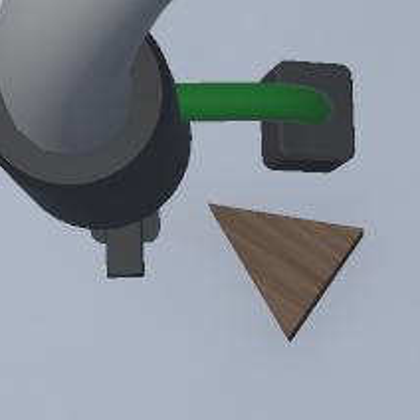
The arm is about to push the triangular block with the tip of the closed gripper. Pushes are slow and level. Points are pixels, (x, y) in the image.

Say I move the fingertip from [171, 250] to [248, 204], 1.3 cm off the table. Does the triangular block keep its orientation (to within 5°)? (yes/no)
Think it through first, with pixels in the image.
In the image, it goes mostly right.
The center of mass is at [287, 259].
The push's line passes above the center of mass.
Pushing right, above the center of mass, turns it clockwise.
Answer: no
